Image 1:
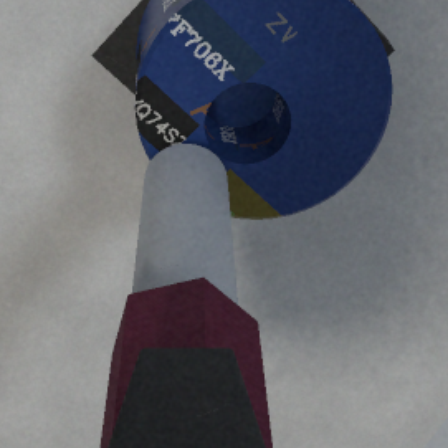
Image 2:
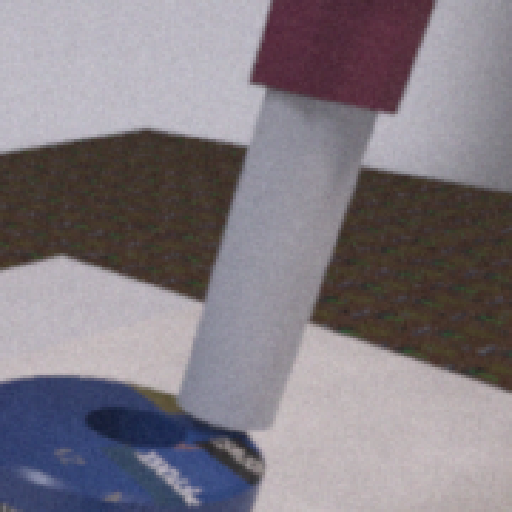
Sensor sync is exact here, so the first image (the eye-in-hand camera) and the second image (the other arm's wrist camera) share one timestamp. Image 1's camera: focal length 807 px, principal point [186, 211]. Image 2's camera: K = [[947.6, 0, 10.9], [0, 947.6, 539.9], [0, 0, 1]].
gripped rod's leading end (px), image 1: [185, 181]
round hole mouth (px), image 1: [247, 124]
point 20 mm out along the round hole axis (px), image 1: [255, 150]
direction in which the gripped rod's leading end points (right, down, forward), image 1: [0.00, -0.50, 0.87]
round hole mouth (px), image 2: [135, 426]
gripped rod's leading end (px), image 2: [224, 411]
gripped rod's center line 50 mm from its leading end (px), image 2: [284, 220]
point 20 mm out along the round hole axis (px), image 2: [151, 352]
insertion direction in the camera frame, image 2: [-0.13, 0.87, 0.48]
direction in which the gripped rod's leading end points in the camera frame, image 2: [-0.19, 0.86, 0.47]
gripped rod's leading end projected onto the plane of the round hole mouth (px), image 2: [221, 424]
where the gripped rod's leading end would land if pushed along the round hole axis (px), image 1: [185, 176]
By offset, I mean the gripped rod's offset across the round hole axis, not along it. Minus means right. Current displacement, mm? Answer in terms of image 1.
22 mm
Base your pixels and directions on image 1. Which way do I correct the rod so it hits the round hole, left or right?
right
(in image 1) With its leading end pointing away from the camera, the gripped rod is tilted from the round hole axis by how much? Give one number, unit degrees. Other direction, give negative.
-1
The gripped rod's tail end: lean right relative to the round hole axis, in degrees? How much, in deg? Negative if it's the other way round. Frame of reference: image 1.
-3
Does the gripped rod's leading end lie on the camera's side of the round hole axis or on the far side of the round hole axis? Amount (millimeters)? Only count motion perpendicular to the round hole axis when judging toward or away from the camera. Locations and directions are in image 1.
far side, 13 mm
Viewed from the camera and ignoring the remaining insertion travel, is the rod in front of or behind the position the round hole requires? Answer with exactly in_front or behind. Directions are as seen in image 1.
behind
